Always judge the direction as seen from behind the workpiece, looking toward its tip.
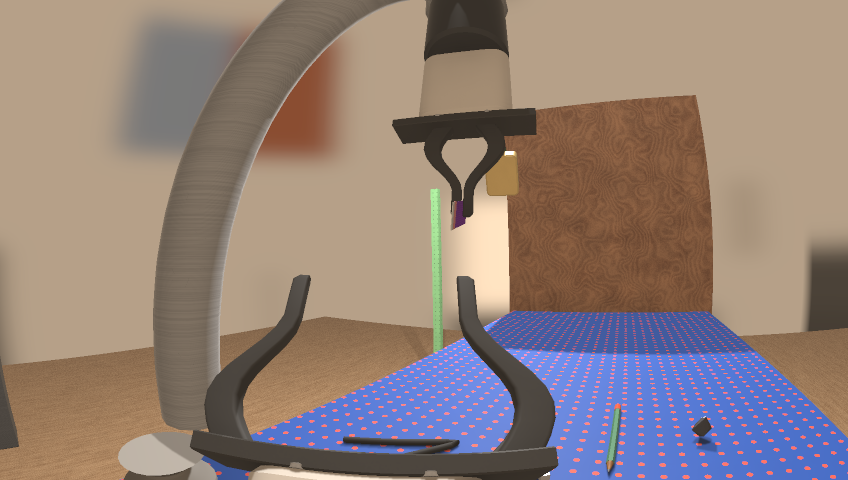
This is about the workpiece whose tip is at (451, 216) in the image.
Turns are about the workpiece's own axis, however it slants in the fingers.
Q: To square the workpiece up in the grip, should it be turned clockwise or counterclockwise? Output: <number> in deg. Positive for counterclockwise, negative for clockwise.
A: -7
